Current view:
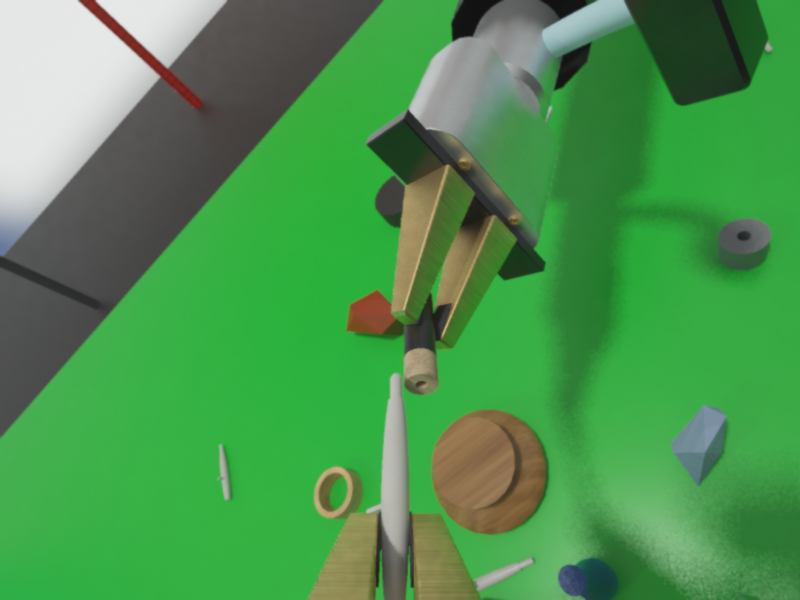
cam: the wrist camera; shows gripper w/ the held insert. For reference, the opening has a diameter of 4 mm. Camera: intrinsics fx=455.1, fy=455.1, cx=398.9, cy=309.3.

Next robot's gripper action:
Move the held insert 0.8 cm to the right and 0.5 cm further from the camera. Then push it straight in.
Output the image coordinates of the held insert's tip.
(396, 375)
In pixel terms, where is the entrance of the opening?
(421, 384)
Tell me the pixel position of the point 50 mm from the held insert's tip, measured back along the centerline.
(395, 545)
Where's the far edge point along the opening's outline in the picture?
(421, 388)
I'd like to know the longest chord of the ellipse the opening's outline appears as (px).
13 px
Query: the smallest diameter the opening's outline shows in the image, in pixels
7 px
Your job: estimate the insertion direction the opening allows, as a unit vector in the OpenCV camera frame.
[0.00, -0.70, 0.72]
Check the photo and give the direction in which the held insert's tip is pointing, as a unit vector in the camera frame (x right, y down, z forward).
[0.00, -0.70, 0.72]
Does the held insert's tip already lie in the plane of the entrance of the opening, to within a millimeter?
yes
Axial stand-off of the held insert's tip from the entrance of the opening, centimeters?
0.0 cm
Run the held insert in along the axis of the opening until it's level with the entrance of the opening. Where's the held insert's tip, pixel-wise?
(396, 375)
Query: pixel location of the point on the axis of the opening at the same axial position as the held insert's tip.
(421, 385)
